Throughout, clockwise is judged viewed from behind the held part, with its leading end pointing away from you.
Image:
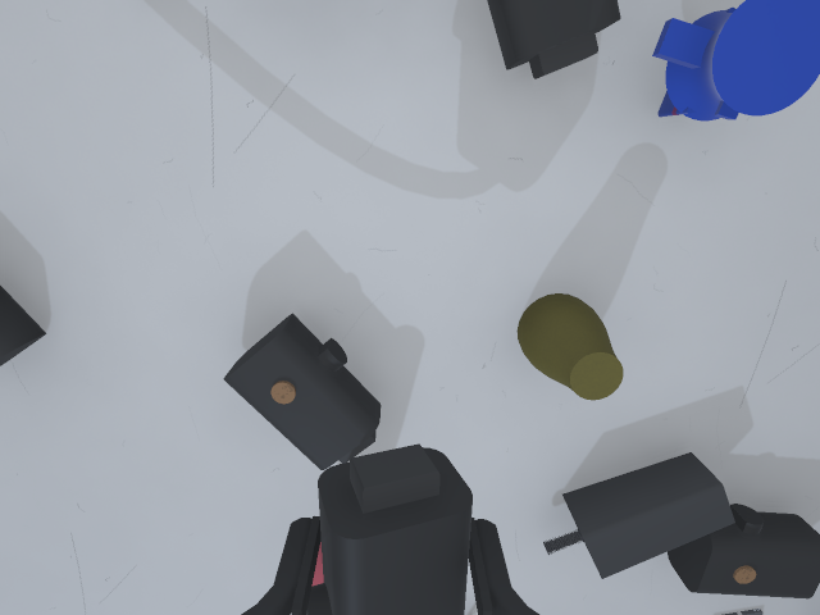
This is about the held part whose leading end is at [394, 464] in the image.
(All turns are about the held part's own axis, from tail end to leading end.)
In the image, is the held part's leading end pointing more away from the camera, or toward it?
toward
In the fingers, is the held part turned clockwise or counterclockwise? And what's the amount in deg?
clockwise, 20°
